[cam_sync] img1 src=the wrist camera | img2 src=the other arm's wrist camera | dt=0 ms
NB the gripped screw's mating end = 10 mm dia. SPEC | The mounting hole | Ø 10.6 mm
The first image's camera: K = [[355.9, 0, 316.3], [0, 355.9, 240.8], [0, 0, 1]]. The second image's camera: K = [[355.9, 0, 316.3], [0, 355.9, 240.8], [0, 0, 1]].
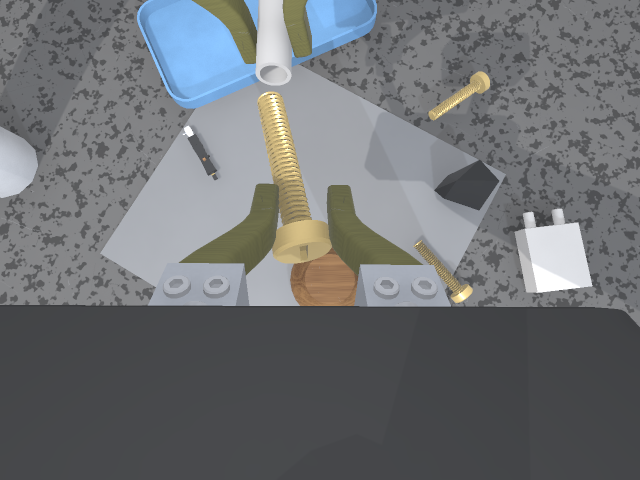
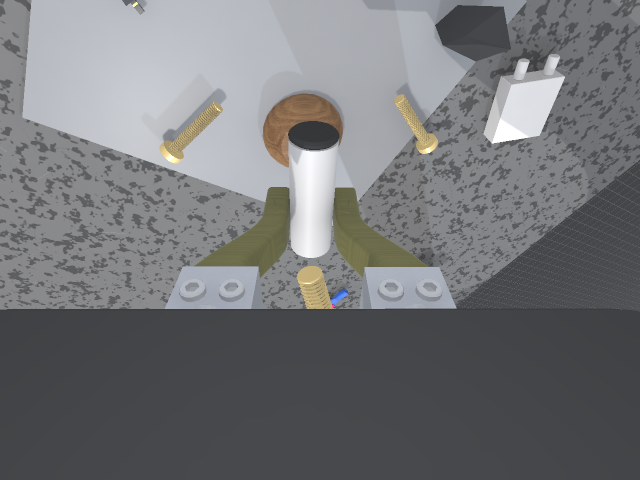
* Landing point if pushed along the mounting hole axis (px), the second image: [309, 249]
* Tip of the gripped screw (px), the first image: [270, 100]
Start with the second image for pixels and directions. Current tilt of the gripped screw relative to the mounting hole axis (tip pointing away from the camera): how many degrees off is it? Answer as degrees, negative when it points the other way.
8
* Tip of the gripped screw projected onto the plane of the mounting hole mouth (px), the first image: [271, 70]
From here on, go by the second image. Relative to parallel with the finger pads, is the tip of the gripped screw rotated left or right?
Left
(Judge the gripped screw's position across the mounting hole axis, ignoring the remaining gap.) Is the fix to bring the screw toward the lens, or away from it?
Away from the lens, 3 mm.
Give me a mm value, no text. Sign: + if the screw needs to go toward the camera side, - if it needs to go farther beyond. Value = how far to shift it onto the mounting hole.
-3
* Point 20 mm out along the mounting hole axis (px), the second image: [309, 280]
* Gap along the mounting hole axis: 13 mm
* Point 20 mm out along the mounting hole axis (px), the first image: [272, 122]
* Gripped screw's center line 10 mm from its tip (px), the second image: [315, 293]
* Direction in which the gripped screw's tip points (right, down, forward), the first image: [-0.22, -0.91, 0.36]
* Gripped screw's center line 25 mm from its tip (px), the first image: [282, 155]
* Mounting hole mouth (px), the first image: [273, 74]
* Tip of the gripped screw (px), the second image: [309, 273]
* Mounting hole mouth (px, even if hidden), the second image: [310, 243]
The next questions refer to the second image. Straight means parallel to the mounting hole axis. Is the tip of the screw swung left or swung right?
It's swung left.
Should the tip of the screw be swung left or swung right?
It should be swung right.
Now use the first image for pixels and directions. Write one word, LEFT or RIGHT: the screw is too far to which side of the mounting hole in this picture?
LEFT
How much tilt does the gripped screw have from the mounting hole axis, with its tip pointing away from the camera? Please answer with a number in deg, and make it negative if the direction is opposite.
12
